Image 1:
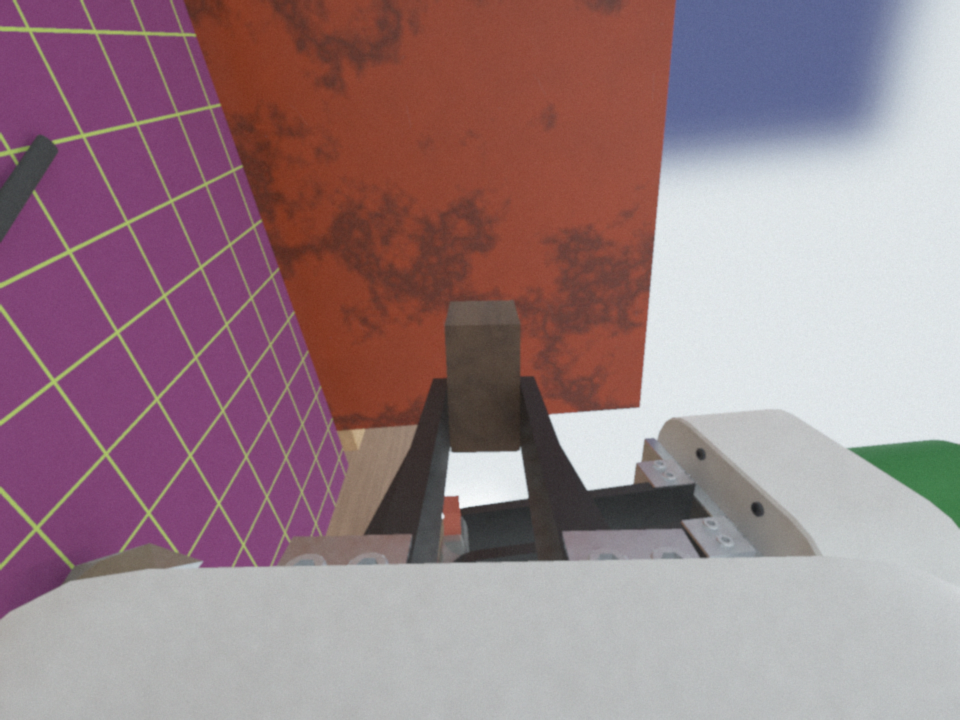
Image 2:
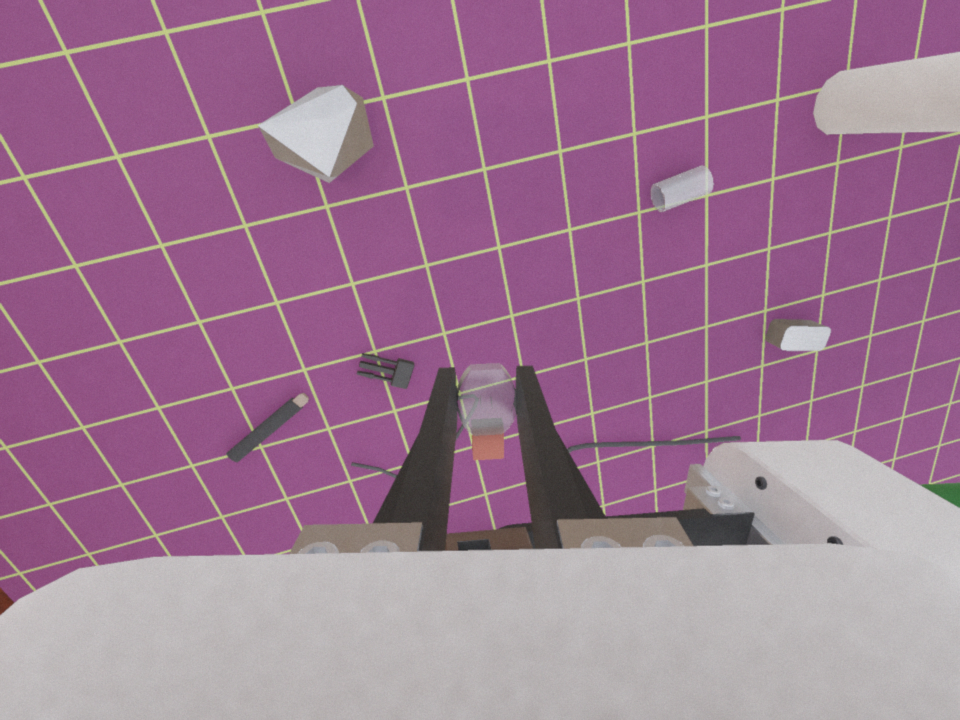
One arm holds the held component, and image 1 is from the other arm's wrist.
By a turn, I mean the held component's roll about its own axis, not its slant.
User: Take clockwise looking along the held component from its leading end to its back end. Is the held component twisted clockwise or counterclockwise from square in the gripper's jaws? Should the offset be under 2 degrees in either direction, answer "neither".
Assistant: clockwise
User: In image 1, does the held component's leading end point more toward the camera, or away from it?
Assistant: toward
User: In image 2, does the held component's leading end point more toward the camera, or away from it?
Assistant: away
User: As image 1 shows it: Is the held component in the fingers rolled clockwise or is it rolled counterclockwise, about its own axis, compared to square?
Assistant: clockwise
